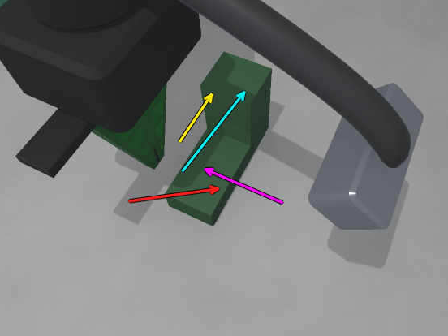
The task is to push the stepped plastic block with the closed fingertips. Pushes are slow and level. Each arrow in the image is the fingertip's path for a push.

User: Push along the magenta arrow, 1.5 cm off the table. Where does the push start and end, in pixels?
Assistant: From [281, 202] to [205, 169]

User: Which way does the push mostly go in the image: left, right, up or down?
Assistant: left

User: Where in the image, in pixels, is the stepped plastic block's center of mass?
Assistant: [228, 131]

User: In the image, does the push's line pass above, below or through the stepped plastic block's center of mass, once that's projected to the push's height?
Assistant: Below it

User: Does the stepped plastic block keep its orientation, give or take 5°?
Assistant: No.
